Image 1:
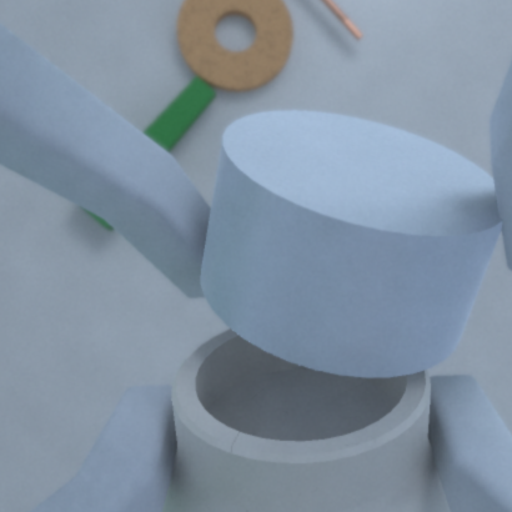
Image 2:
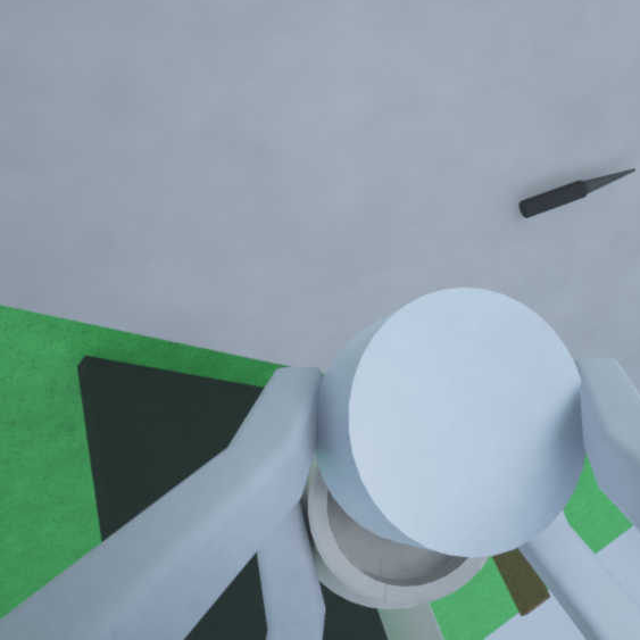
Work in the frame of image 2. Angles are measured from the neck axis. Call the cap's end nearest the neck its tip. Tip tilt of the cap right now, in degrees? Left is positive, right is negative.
+13.5°
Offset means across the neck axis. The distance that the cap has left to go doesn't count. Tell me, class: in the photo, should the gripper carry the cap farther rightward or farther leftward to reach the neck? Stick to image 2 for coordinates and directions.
It should carry it farther leftward.
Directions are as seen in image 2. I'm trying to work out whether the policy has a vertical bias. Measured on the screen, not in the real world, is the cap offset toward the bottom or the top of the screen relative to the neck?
Top
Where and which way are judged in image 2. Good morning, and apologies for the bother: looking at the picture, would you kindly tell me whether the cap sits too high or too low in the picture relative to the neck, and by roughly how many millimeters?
Too high, by 14.7 mm
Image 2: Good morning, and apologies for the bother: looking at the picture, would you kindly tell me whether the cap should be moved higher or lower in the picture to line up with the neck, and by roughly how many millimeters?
Lower, by 14.7 mm
